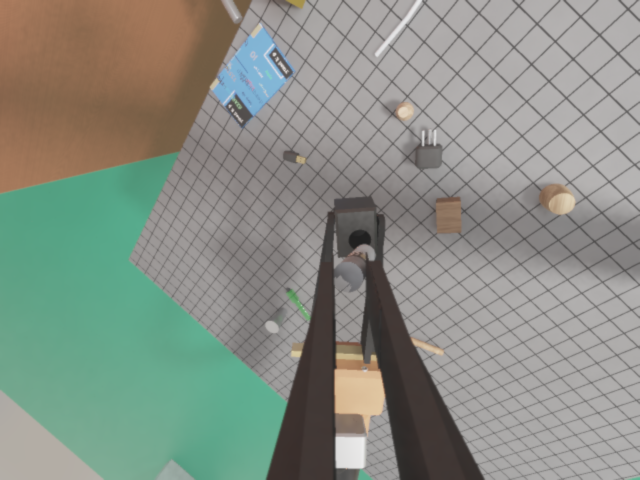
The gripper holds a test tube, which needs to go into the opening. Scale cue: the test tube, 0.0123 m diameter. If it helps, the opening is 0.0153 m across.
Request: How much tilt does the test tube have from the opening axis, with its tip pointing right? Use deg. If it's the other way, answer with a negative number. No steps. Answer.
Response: 8

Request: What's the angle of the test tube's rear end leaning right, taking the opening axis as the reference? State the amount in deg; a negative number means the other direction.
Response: -8

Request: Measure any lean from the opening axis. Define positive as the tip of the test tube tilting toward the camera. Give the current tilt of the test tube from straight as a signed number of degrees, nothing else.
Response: -18

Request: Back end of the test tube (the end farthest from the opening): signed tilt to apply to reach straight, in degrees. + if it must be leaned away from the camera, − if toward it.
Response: 18°

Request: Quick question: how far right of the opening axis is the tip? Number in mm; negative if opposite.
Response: 1.0

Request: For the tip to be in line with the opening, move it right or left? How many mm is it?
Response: left, 1.0 mm

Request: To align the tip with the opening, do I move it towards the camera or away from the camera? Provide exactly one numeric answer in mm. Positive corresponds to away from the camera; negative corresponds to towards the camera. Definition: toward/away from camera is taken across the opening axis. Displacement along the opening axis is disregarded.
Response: 3.5

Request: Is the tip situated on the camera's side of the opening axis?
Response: yes
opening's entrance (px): [359, 240]
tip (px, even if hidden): [364, 254]
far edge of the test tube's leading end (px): [366, 264]
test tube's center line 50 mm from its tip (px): [351, 272]
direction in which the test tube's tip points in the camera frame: [0.24, -0.10, 0.97]
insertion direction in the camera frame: [0.02, -0.37, 0.93]
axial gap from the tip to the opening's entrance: 31.6 mm
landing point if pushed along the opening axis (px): [360, 235]
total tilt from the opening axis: 20°
